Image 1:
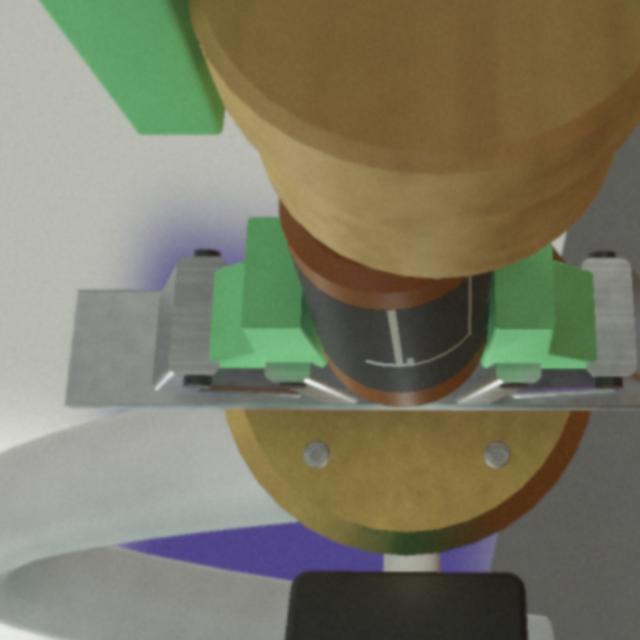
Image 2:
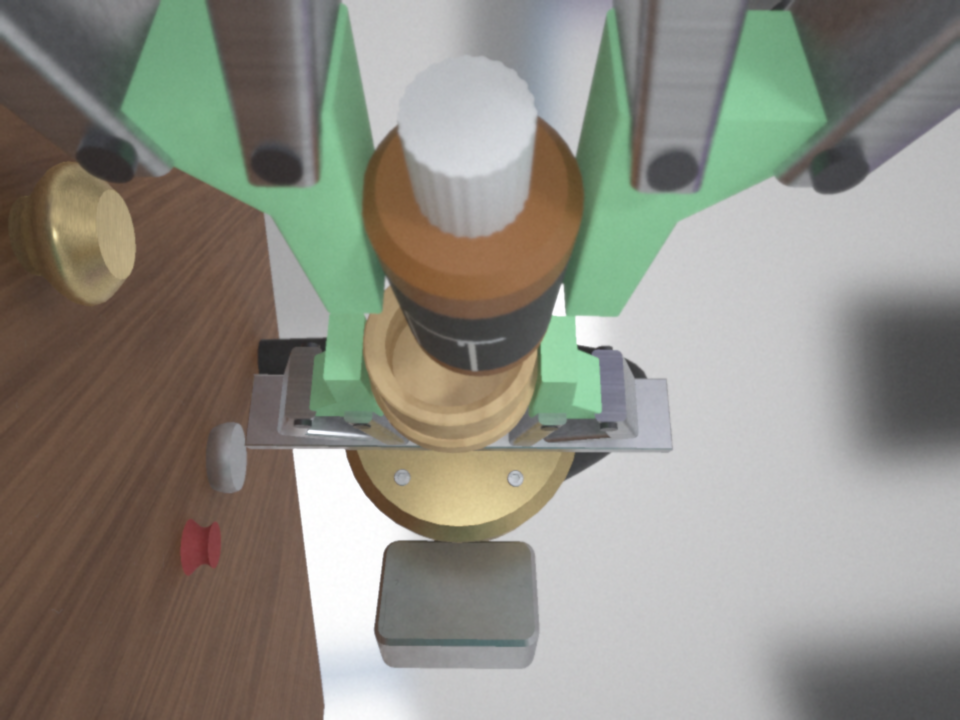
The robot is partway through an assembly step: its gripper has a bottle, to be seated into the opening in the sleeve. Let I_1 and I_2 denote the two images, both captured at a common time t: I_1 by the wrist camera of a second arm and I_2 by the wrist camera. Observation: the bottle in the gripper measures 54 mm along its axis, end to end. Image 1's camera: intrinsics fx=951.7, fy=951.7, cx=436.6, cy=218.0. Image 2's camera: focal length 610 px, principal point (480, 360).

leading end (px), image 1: (385, 185)
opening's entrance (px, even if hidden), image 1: (437, 113)
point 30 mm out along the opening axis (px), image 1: (437, 238)
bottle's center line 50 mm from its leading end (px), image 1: (408, 351)
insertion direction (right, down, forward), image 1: [0.00, -0.43, -0.90]
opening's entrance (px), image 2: (450, 339)
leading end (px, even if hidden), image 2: (479, 309)
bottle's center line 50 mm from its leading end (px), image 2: (468, 142)
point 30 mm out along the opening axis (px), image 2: (441, 271)
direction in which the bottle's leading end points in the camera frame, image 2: [0.02, 0.24, 0.97]
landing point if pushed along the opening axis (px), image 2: (479, 339)
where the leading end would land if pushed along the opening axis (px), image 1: (378, 113)

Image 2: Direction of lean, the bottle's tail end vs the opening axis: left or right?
left

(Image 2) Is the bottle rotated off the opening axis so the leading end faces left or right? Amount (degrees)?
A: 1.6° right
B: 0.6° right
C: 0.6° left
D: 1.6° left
A

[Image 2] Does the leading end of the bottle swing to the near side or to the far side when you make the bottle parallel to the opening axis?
near side

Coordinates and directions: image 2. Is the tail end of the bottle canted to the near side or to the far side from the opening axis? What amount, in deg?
near side, 4.2°
